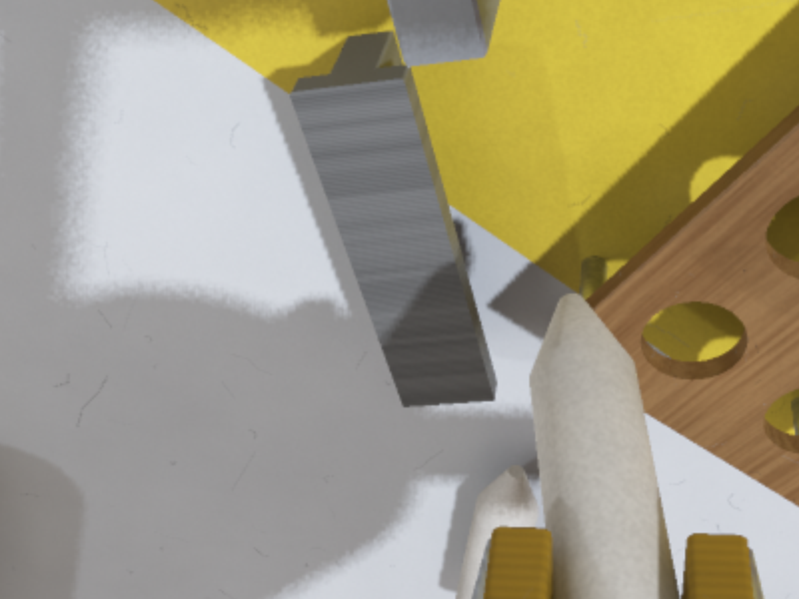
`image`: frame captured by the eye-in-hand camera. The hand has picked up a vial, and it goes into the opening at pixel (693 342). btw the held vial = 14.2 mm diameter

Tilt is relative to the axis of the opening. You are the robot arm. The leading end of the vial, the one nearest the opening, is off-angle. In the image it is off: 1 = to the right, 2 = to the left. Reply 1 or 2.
2
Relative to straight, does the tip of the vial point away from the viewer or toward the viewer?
toward
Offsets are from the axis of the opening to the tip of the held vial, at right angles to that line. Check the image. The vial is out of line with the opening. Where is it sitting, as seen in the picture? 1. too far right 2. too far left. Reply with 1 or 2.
2
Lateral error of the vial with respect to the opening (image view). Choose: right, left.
Left
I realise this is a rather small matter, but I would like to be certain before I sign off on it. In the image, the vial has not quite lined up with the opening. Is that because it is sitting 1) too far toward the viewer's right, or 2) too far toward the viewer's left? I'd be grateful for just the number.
2
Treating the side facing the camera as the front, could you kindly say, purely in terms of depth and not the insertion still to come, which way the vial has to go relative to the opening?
Toward the back
